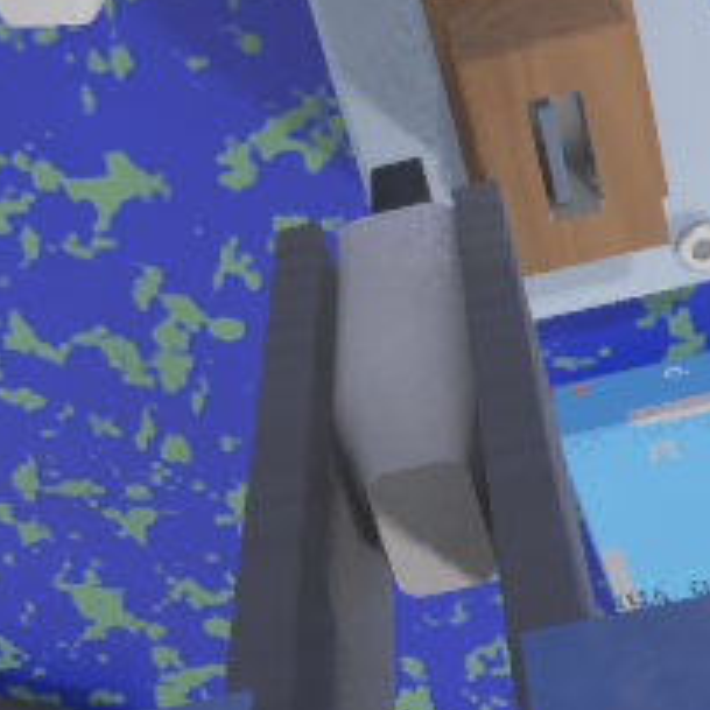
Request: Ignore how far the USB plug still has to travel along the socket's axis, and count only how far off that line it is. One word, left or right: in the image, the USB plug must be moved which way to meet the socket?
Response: right
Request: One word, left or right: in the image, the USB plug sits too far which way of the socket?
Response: left
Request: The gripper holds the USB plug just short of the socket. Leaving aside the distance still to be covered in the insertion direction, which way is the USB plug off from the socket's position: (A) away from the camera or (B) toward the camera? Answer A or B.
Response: A
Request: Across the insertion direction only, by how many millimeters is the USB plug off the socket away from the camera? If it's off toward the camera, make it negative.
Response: +1.2 mm
